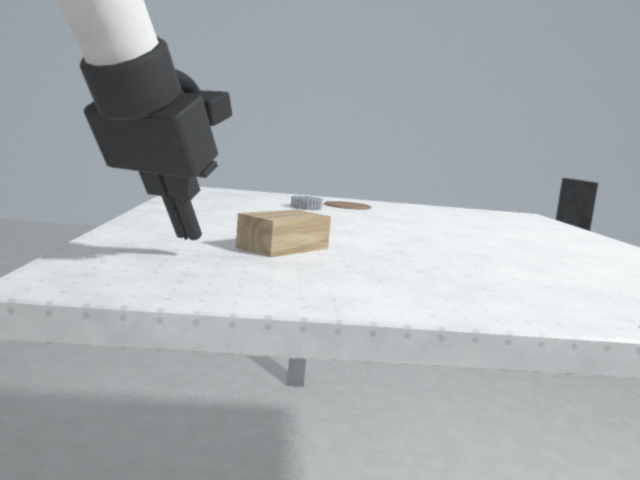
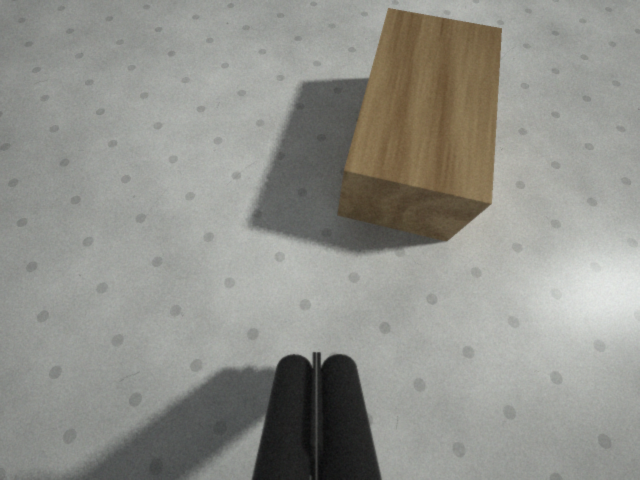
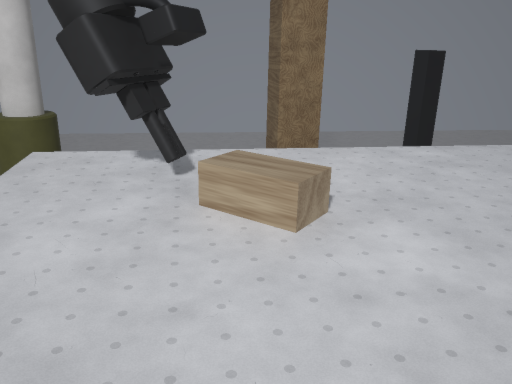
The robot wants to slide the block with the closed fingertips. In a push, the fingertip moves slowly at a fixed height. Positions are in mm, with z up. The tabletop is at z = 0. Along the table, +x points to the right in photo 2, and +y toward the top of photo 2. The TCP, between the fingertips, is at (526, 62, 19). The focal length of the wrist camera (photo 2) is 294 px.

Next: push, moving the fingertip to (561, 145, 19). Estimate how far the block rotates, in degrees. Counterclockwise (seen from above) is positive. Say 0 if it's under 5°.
0

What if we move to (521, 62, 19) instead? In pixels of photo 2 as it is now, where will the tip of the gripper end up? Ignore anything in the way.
(304, 370)
